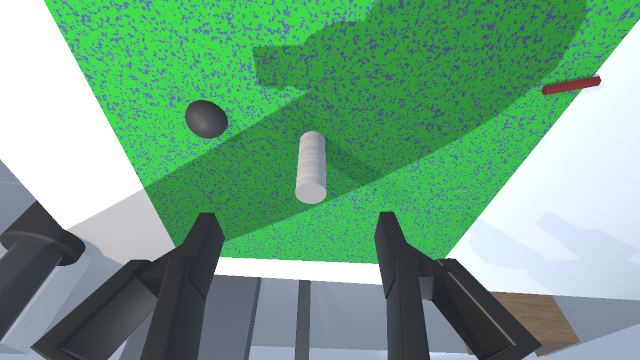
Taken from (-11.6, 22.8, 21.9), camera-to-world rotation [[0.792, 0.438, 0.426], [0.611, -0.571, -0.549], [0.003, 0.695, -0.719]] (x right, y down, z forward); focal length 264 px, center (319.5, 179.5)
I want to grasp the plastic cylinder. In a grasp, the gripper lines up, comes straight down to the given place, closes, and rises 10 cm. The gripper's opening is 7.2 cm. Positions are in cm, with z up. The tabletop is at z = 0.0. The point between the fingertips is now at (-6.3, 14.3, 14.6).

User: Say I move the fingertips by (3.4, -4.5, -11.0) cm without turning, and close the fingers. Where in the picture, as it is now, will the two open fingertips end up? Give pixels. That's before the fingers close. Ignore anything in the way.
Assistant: (268, 163) and (348, 163)

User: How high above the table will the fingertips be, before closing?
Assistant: 3.6 cm

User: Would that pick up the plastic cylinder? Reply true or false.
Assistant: true

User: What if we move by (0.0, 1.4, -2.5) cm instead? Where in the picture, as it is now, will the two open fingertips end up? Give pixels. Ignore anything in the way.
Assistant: (245, 170) and (389, 170)

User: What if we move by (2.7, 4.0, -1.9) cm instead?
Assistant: (318, 173) and (471, 173)
